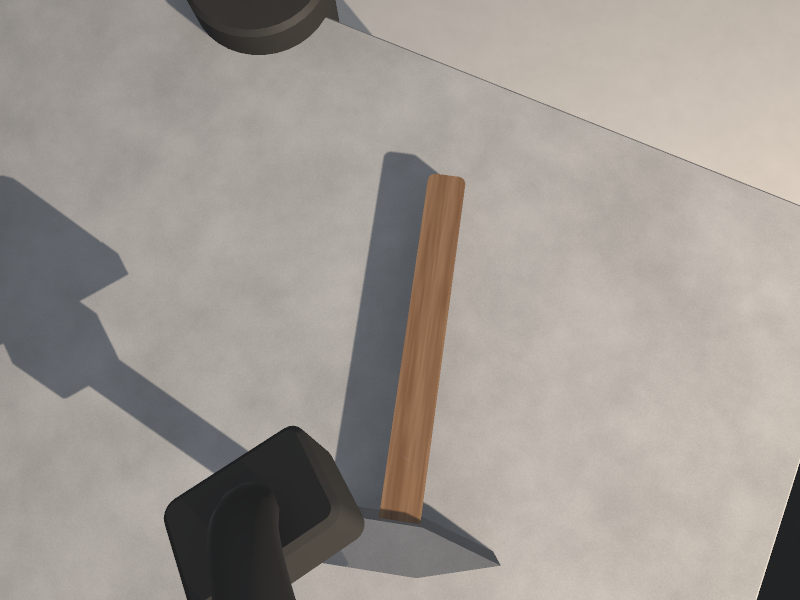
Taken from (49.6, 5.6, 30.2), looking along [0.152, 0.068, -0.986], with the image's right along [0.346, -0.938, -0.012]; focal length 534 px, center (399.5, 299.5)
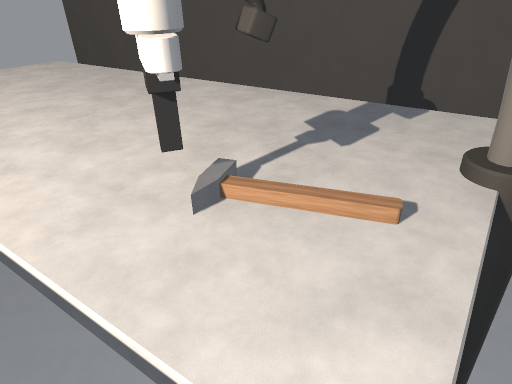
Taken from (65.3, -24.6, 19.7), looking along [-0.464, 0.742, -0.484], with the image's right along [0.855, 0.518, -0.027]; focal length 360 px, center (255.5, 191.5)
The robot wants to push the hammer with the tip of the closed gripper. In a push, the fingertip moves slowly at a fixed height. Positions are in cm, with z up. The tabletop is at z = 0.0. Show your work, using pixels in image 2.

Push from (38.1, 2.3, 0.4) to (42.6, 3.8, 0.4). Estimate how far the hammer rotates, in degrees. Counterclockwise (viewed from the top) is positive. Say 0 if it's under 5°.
Center of mass: (225, 183)
Path: (180, 184) to (219, 187)
Looking along the push, its line passes 0.1 cm left of the center of mass.
That leaves almost no lever to turn it.
Answer: 0
